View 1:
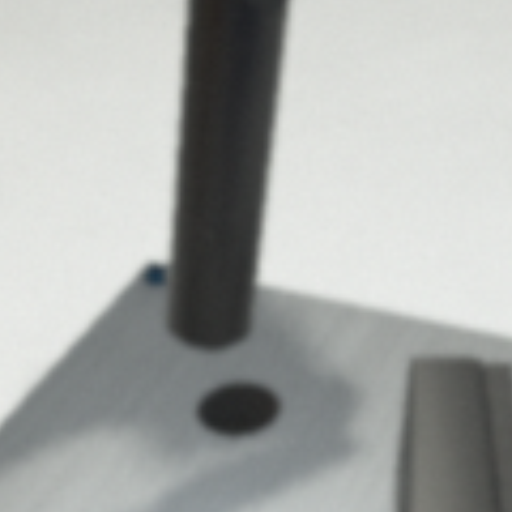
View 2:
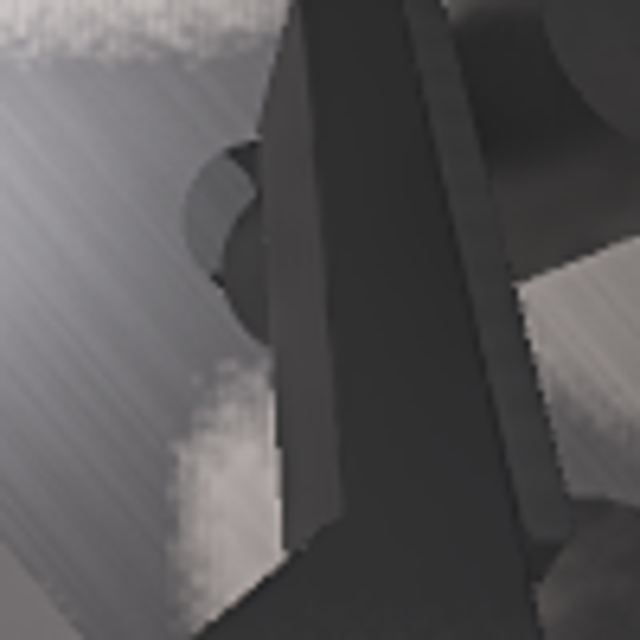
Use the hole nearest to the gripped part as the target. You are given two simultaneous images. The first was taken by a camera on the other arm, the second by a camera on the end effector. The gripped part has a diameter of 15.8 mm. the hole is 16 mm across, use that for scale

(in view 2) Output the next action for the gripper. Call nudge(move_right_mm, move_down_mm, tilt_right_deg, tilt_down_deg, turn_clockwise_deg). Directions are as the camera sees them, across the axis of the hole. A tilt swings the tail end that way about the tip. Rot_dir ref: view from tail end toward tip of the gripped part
nudge(0.1, -4.4, 1, 11, 0)

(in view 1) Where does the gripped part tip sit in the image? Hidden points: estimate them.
(207, 333)

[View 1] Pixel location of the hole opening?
(238, 408)

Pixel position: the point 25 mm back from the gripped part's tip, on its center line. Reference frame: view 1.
(219, 204)

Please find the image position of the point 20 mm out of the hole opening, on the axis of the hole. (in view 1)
(230, 322)

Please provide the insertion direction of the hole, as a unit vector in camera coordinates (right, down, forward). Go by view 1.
[0.07, 0.76, 0.65]

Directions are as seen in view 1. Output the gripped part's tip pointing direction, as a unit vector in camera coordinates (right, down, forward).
[-0.10, 0.82, 0.57]

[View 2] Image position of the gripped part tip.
(305, 275)

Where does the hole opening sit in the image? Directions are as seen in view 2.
(261, 220)

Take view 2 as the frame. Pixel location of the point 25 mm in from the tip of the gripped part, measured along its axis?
(372, 230)

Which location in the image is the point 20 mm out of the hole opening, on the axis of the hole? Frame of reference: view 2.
(307, 226)

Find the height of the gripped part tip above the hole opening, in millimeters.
19 mm

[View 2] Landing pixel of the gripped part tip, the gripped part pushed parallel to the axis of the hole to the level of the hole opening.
(261, 264)

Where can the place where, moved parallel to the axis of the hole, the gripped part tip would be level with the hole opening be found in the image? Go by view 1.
(217, 415)
